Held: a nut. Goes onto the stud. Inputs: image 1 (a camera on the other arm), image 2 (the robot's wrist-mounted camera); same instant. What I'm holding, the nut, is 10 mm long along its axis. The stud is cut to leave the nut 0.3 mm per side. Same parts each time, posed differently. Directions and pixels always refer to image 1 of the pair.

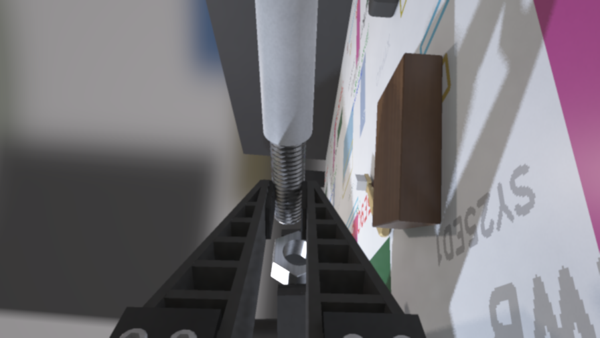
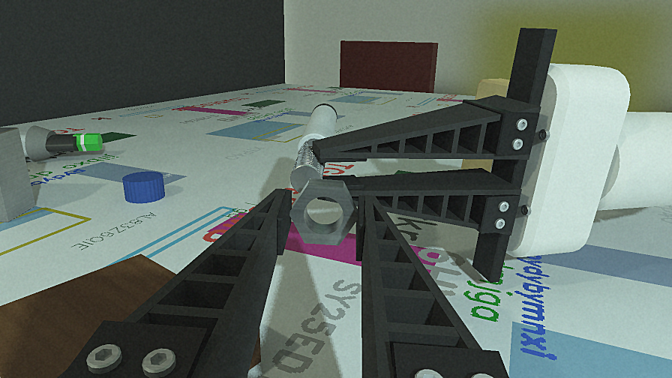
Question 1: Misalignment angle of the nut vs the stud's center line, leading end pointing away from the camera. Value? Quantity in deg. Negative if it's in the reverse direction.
0.1
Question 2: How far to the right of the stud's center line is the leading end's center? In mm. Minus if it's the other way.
3.8
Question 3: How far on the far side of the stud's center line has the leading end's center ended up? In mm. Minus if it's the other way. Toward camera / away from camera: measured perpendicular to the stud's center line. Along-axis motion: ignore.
-8.2
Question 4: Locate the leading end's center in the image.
(298, 252)

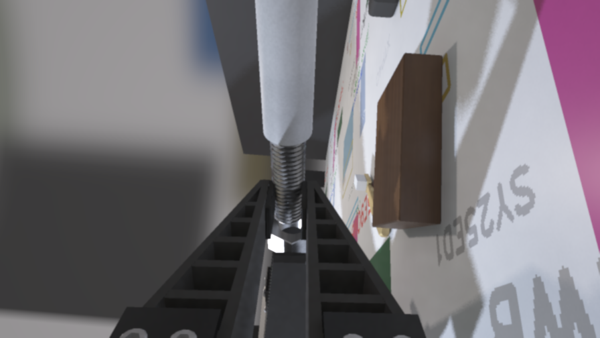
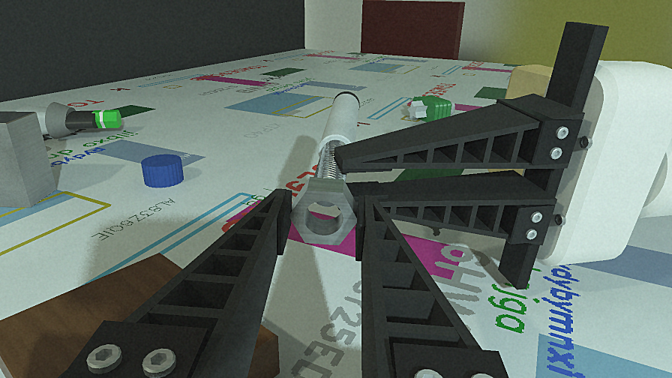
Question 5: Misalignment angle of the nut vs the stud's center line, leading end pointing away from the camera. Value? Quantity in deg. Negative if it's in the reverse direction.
2.1
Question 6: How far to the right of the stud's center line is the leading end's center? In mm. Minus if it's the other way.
1.6
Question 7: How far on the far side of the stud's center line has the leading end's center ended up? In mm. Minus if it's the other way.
-0.1
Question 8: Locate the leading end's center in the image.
(292, 221)

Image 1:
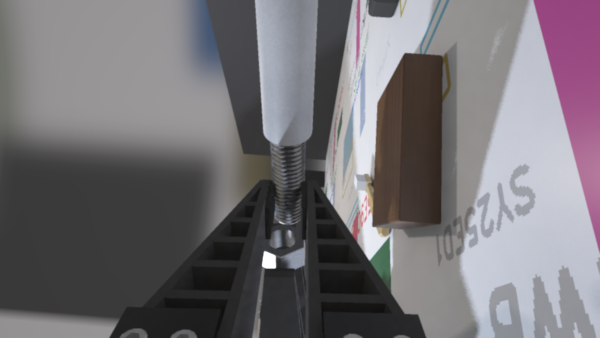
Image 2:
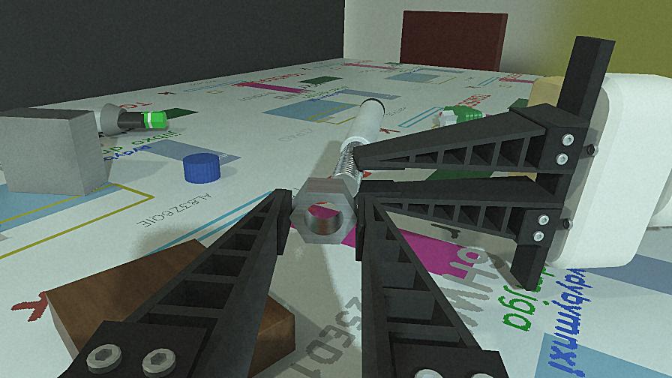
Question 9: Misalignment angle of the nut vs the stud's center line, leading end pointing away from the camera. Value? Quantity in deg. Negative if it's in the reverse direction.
10.7
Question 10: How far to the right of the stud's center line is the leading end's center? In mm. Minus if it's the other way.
-2.9
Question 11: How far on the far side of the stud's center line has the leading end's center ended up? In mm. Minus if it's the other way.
3.7
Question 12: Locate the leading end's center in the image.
(282, 239)
